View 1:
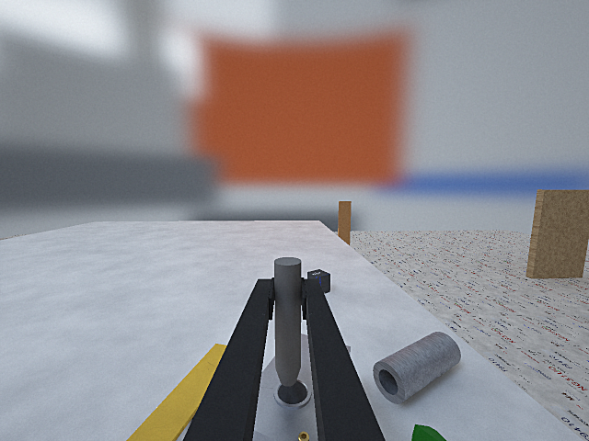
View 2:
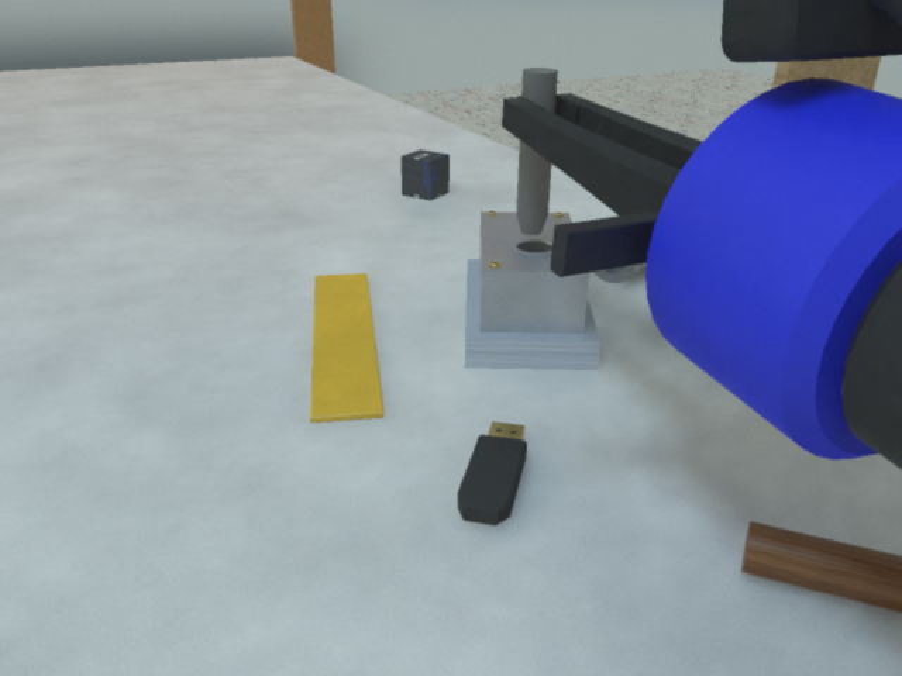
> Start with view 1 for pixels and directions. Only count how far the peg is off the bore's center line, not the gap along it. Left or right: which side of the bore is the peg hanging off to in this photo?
left
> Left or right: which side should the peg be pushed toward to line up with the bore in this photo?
right
